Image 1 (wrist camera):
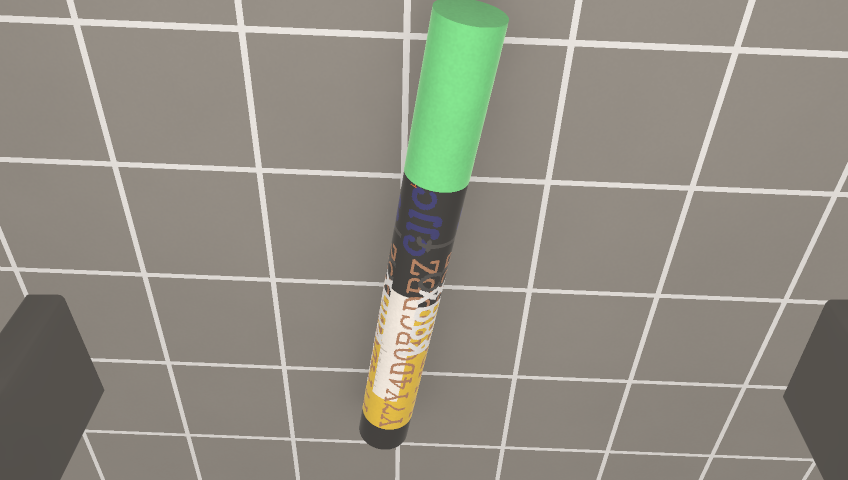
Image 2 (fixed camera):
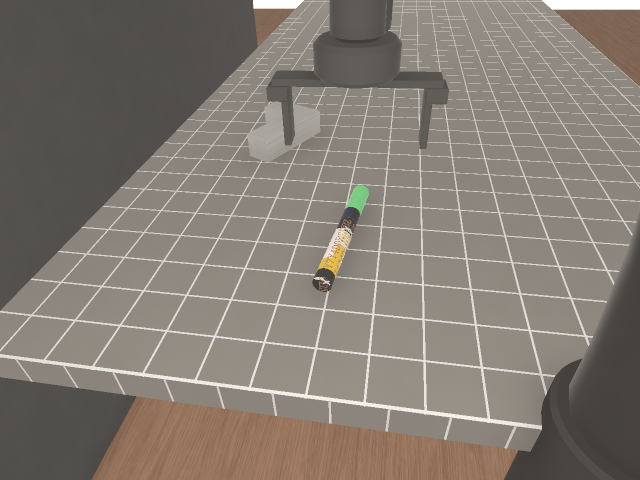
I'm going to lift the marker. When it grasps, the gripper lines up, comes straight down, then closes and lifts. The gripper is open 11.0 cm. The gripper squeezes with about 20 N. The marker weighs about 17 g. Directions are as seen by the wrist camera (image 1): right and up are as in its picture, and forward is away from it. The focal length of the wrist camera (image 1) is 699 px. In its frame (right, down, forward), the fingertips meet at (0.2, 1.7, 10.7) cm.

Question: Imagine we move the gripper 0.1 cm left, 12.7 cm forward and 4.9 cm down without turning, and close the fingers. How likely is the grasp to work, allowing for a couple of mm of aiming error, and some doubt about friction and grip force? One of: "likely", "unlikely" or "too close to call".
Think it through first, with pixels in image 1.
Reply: Open fingertips: (266, 433) and (594, 437)
Their height above the table: 0.6 cm
Way in: clear.
The fingers overlap it by 1.0 cm from their tips.
Width at the pads: 1.5 cm
Once gripped, the pads press on it head-on.
Weight: about 17 g
Center of mass: (417, 266), 6.9 cm horizontally from the middle of where it's gripped
The pads can hold that.
Answer: likely

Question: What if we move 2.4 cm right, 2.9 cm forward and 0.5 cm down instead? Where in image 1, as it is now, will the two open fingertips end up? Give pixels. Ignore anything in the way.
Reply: (279, 346) and (844, 351)

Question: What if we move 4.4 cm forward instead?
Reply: (183, 314) and (691, 318)
